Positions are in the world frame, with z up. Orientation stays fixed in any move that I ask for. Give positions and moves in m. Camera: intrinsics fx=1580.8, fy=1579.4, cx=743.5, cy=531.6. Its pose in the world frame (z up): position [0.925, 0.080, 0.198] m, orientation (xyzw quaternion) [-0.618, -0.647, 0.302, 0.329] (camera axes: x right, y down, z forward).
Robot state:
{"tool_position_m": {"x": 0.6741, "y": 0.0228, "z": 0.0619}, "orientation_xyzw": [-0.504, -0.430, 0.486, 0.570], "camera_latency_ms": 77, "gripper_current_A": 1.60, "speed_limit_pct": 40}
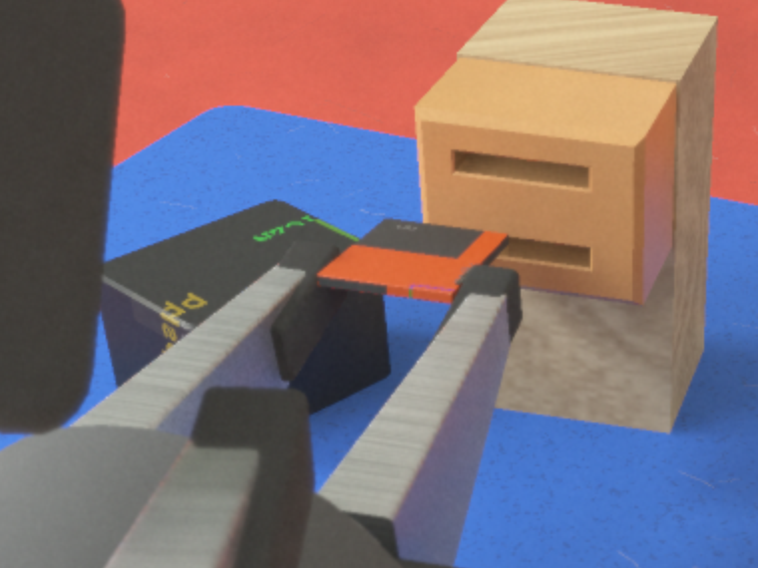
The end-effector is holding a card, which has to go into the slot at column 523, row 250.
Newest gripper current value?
1.60 A
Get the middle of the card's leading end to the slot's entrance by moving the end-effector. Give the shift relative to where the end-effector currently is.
{"x": -0.0049, "y": 0.0136, "z": -0.0057}
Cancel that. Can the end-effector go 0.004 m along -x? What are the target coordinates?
{"x": 0.6701, "y": 0.0228, "z": 0.0619}
